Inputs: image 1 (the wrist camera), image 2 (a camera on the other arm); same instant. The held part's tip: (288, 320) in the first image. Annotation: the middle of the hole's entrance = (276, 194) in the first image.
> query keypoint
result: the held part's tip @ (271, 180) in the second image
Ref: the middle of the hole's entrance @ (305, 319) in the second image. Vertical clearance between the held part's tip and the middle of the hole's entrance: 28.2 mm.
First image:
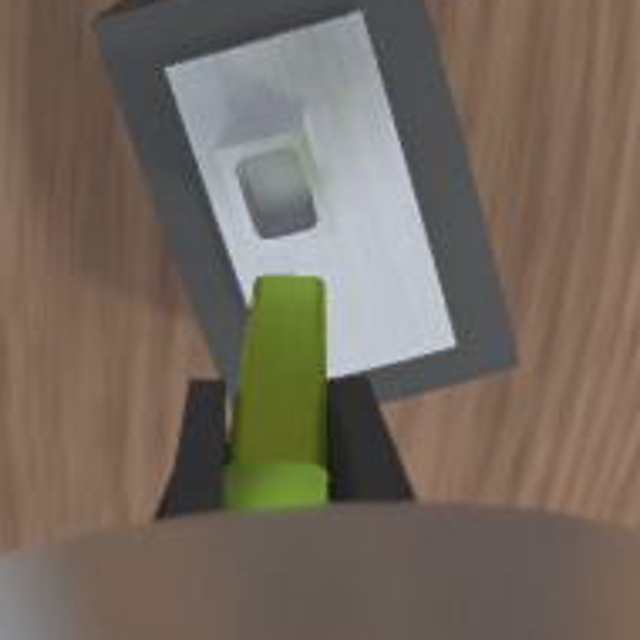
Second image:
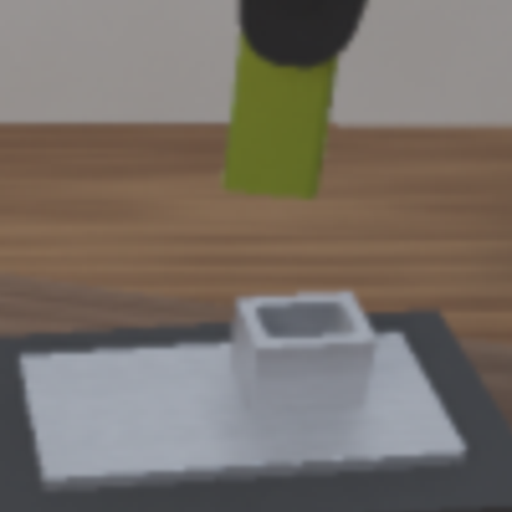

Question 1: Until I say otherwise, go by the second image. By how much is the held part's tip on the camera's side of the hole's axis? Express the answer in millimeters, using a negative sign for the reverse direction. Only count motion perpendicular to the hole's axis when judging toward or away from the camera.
3.5

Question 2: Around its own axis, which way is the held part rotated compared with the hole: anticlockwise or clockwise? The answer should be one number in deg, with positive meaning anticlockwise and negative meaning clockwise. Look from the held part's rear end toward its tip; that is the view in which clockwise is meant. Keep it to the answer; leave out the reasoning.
-17

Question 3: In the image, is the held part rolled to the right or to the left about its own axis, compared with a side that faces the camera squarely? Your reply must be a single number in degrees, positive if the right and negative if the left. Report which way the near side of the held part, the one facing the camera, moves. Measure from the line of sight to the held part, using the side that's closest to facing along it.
0

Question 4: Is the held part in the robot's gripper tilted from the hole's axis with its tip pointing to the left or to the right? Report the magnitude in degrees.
0°
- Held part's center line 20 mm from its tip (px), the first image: (283, 396)
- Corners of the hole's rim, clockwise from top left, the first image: (231, 161), (294, 144), (321, 227), (258, 242)
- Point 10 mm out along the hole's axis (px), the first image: (273, 217)
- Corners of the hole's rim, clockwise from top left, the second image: (252, 305), (341, 300), (359, 334), (267, 339)
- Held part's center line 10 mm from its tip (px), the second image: (278, 124)
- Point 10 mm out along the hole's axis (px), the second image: (312, 271)
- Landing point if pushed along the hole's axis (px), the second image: (253, 324)
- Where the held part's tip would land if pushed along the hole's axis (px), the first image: (295, 241)

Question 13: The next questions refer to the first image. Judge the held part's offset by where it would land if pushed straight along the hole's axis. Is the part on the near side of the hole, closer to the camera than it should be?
No

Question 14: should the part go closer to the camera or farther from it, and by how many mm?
closer to the camera, 8.7 mm
